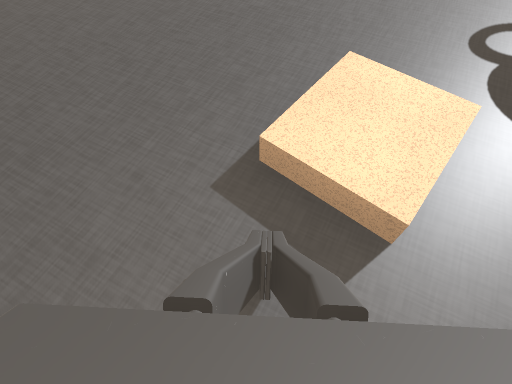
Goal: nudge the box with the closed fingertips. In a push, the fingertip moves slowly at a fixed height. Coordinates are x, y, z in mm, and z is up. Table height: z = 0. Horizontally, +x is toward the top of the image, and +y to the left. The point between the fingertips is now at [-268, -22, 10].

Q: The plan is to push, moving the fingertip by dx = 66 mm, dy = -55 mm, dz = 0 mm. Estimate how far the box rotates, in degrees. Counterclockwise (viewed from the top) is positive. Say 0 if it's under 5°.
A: 0
